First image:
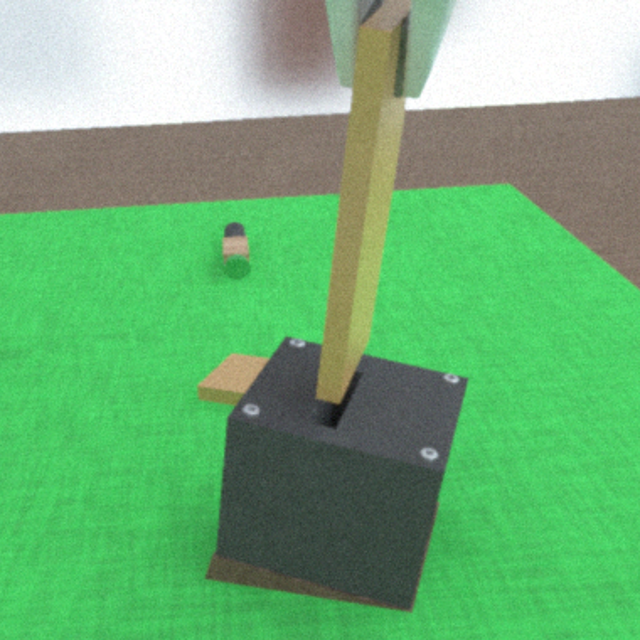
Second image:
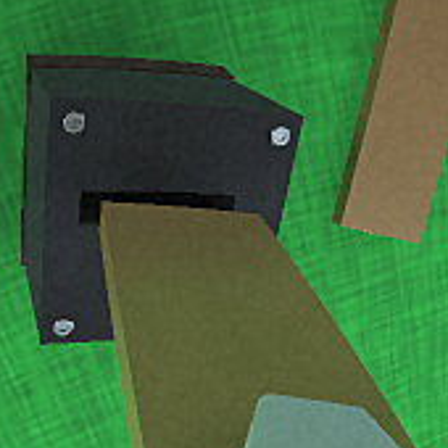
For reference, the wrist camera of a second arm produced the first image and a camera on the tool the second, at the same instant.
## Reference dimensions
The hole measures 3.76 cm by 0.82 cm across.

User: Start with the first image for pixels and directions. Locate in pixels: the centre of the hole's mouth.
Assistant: [337, 396]

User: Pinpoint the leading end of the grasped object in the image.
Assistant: [343, 368]

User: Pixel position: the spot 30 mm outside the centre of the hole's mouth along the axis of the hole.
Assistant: [352, 305]

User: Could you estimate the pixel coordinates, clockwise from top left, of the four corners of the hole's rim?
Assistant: [338, 367], [363, 372], [335, 428], [308, 422]

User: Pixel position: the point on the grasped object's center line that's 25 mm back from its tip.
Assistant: [353, 295]

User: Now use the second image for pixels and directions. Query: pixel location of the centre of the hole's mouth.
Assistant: [159, 207]

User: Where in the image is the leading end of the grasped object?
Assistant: [180, 220]

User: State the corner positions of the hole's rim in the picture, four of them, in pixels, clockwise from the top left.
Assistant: [81, 191], [235, 195], [230, 225], [79, 223]

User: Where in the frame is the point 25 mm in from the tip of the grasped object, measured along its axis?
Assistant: [199, 265]

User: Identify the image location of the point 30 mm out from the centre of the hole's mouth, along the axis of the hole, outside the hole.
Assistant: [196, 258]

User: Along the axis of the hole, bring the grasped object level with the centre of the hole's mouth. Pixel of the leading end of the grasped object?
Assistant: [170, 208]

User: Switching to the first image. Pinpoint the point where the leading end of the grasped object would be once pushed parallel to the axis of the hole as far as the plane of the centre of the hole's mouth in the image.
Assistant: [339, 391]

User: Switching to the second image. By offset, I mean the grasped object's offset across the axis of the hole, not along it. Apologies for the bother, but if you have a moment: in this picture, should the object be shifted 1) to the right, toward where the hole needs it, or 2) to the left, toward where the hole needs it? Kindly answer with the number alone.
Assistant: 2

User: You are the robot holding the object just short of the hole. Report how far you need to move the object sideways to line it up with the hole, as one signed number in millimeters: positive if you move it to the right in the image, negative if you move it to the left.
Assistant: -2.9 mm

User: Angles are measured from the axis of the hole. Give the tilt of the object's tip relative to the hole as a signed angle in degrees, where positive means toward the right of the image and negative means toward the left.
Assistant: +7°

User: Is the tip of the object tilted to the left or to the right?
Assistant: The tip is tilted to the right.

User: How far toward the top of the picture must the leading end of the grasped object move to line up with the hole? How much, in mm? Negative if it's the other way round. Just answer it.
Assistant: 0.5

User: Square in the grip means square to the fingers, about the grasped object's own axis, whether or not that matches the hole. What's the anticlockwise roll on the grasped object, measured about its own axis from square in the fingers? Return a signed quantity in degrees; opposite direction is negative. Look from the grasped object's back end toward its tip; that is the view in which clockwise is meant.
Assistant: 0

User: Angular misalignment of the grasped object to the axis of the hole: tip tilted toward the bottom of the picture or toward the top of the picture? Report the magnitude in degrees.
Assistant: 1° down
